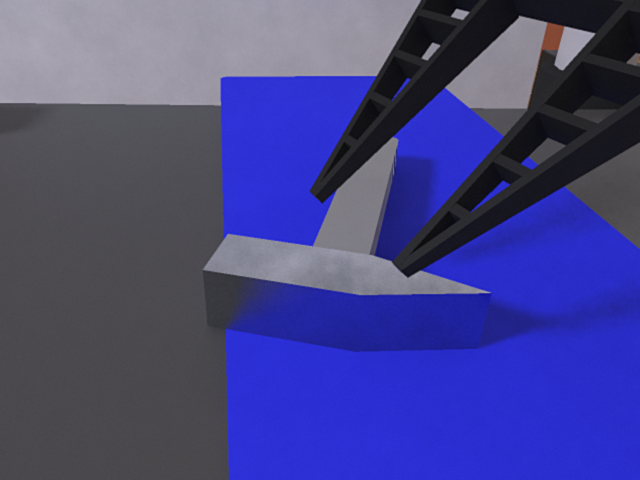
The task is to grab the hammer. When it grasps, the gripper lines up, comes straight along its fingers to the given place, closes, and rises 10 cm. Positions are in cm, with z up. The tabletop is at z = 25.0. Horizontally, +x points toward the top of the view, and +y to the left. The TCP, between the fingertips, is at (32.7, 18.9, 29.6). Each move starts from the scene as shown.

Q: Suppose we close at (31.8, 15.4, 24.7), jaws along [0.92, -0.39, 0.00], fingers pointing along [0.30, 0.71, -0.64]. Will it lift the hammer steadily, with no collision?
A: No

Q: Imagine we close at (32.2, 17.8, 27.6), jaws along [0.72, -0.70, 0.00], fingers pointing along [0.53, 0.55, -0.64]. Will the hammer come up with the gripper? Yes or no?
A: No

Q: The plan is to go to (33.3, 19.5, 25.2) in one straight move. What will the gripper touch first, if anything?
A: The hammer

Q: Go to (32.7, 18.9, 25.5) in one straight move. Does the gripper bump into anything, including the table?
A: Yes.
